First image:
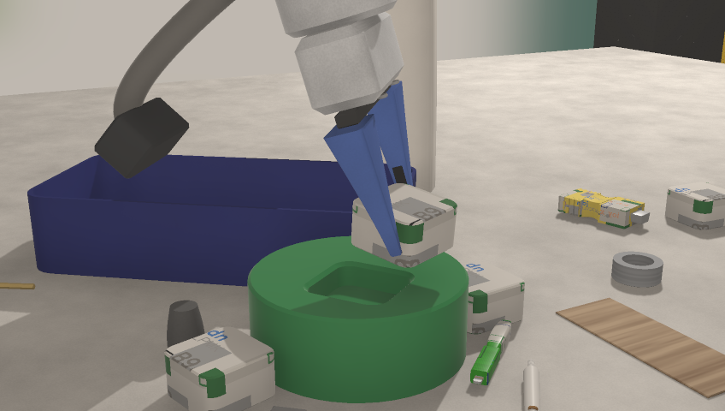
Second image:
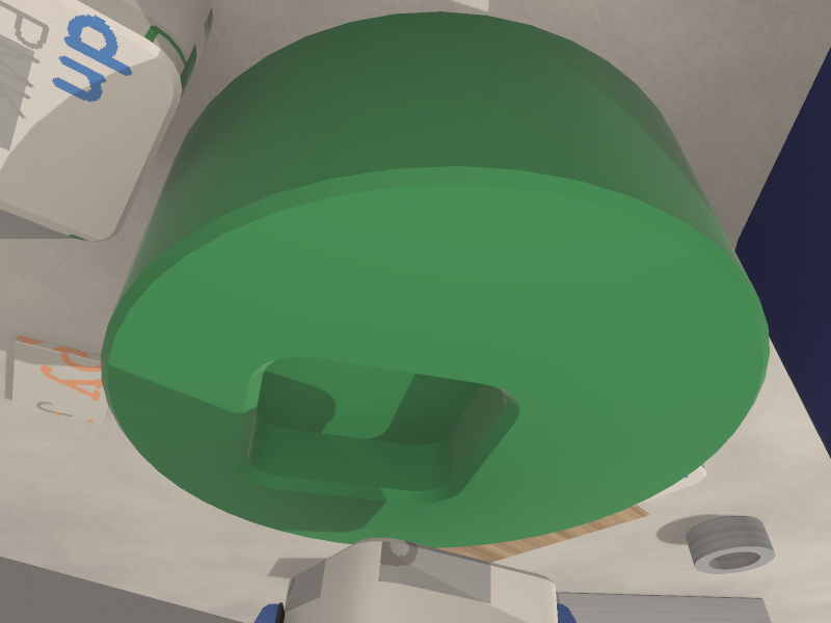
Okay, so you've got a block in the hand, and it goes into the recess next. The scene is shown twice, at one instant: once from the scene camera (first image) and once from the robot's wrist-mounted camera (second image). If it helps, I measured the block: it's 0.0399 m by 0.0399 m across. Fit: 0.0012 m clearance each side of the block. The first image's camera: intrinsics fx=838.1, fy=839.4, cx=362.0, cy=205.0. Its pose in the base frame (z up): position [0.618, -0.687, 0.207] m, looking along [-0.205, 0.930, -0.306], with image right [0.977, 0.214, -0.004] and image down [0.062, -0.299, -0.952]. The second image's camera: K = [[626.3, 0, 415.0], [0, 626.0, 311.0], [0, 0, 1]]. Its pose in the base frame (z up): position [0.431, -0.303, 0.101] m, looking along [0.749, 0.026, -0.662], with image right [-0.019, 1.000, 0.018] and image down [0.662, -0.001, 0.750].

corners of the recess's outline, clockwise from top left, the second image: (266, 357), (521, 397), (442, 503), (242, 481)
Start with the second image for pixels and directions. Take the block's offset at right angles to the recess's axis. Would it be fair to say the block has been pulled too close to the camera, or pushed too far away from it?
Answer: pushed
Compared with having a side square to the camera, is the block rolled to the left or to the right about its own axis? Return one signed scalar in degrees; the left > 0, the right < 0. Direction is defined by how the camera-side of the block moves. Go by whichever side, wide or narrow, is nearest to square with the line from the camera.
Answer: -30
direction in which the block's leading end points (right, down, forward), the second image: [0.06, -0.79, 0.61]
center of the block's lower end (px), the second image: (417, 580)
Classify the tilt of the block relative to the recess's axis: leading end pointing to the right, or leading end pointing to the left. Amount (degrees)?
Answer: 5° right
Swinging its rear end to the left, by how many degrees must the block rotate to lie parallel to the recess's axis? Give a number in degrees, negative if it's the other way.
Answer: -5
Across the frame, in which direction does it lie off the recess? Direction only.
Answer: right
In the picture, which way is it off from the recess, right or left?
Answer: right
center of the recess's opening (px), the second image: (369, 443)
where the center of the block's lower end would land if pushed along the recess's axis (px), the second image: (415, 490)
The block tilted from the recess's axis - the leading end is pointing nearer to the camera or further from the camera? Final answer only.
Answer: nearer
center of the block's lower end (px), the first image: (402, 244)
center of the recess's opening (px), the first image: (359, 281)
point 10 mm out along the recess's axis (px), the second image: (368, 494)
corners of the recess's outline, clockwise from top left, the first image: (301, 289), (343, 260), (415, 274), (378, 305)
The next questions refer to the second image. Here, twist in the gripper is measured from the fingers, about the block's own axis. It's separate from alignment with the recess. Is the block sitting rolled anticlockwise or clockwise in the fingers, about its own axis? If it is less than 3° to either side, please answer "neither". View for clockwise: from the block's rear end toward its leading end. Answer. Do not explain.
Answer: clockwise
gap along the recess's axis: 18 mm
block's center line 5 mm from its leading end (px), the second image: (415, 608)
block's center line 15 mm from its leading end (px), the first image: (404, 217)
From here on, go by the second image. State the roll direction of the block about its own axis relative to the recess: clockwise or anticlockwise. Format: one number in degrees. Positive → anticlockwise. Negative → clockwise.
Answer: -14
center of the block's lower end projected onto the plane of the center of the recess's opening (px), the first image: (401, 278)
